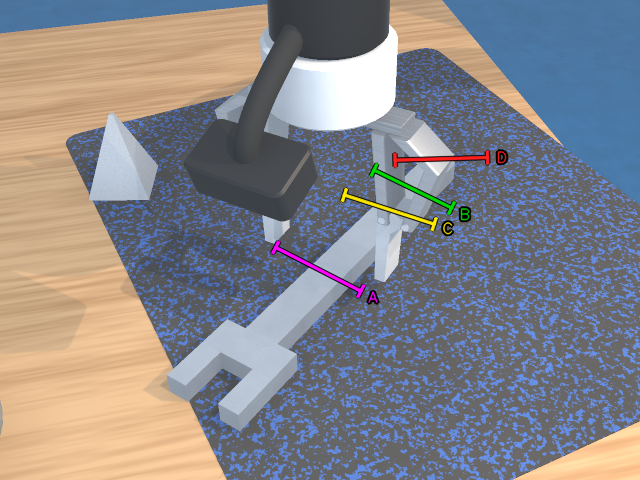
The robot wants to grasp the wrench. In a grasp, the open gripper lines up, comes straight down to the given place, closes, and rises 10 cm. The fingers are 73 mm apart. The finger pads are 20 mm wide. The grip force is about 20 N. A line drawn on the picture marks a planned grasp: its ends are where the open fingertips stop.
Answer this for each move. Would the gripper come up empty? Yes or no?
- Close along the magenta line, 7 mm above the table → No
